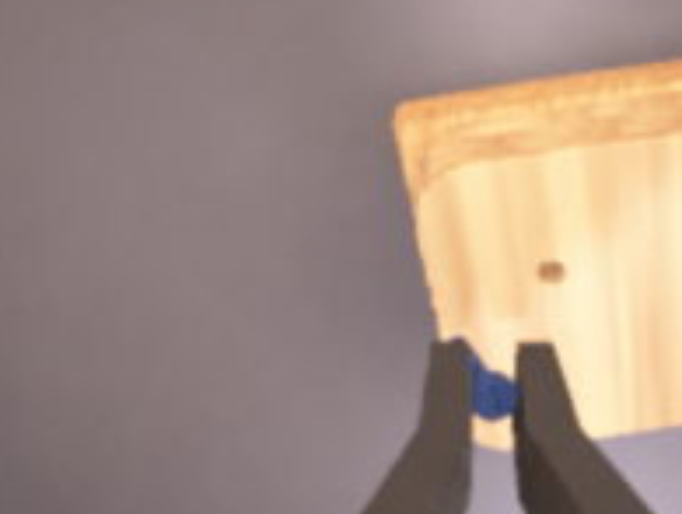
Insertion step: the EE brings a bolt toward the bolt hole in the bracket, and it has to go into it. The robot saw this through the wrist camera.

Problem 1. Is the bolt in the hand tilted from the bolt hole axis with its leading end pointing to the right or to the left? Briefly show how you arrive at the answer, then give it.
Leading end at (456, 345)
20 mm back along its center line: (488, 391)
If it were straight, that would be at (460, 423)
The difference has a component of 32.7 px to the right
At about 6.35 px/mm, that's 32.7 / 6.35 = 5.1 mm
Its tail end leans asin(5.1 / 20) = 15° that way, so its leading end points to the left
Answer: left

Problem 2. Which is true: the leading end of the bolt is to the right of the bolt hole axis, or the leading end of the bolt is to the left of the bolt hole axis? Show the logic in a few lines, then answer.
Leading end at (456, 345), bolt hole at (551, 273)
Gap along the axis ≈ 3.4 mm
Pushed straight in, it lands at (456, 333)
Its miss has a component of 100.8 px to the left
Scale that way ≈ 5.74 px/mm
Offset = 100.8 / 5.74 = 17.6 mm
Answer: left

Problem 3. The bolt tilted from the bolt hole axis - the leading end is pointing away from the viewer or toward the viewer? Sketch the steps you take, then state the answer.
Leading end at (456, 345)
20 mm back along its center line: (488, 391)
If it were straight, that would be at (460, 423)
The difference has a component of 23.3 px toward the viewer
At about 4.7 px/mm, that's 23.3 / 4.7 = 5.0 mm
Its tail end leans asin(5.0 / 20) = 14° that way, so its leading end points away from the viewer
Answer: away

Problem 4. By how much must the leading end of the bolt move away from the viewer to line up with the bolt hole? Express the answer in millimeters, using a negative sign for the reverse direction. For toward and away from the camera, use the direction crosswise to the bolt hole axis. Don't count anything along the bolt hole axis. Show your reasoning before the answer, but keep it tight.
Leading end at (456, 345), bolt hole at (551, 273)
Gap along the axis ≈ 3.4 mm
Pushed straight in, it lands at (456, 333)
Its miss has a component of 48.4 px away from the viewer
Scale that way ≈ 4.63 px/mm
Offset = 48.4 / 4.63 = 10.5 mm
Answer: -10.5
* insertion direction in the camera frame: [0.00, -0.62, 0.79]
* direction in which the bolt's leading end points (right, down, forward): [-0.22, -0.36, 0.91]
